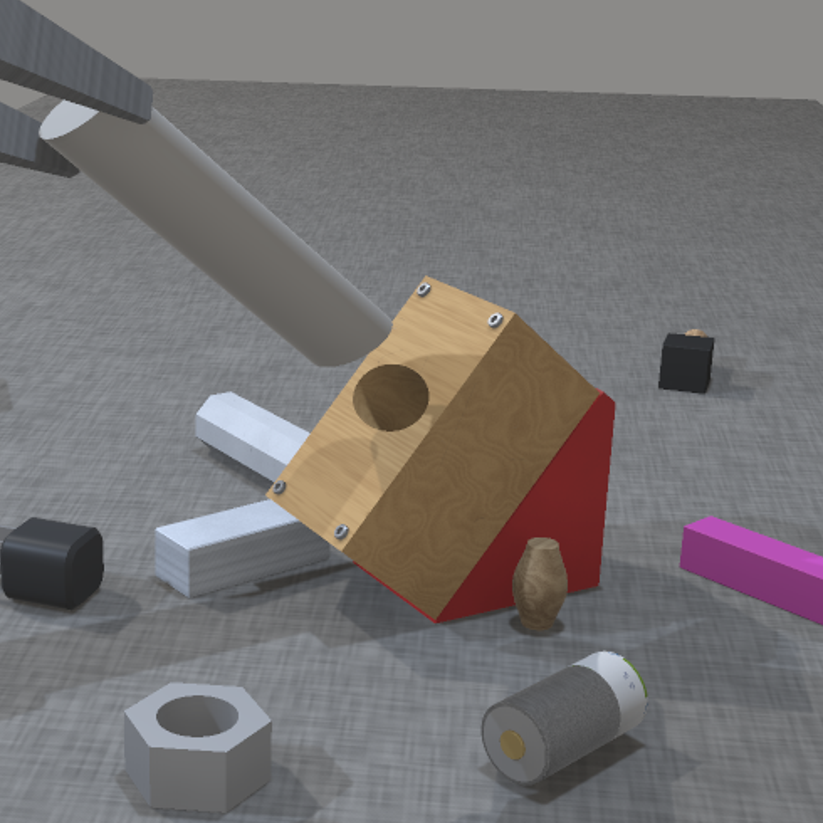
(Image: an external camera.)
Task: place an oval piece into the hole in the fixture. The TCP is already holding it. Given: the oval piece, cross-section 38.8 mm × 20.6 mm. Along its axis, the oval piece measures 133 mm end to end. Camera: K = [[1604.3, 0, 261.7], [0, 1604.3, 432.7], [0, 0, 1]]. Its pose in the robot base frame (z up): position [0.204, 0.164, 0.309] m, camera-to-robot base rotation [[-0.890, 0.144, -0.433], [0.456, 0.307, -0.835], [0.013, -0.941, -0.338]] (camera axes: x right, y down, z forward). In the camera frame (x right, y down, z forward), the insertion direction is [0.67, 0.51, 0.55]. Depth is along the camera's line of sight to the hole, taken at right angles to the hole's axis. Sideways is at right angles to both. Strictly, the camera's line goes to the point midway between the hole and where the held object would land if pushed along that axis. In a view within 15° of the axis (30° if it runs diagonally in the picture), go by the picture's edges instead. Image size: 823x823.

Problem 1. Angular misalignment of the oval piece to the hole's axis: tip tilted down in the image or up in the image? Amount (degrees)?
0 degrees

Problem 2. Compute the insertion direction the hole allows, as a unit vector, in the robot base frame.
[-0.76, 0.00, -0.65]

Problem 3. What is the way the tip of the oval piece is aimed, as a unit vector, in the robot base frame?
[-0.75, 0.00, -0.66]

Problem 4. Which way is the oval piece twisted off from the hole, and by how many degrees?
Counterclockwise, 34°

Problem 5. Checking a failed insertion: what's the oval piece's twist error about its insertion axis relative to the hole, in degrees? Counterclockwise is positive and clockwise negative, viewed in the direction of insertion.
34°

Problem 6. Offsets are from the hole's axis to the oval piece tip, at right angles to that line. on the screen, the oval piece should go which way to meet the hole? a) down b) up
a

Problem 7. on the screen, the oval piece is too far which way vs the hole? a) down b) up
b

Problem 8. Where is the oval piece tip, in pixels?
(350, 340)

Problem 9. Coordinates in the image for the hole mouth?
(389, 397)

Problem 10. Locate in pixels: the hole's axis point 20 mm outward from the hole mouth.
(354, 367)

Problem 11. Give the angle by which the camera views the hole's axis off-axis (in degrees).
54 degrees

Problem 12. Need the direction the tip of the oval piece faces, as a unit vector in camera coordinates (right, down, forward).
[0.66, 0.51, 0.55]

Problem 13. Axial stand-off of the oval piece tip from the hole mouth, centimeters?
2.65 cm

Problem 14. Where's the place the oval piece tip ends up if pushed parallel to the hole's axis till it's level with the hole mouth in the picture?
(396, 379)
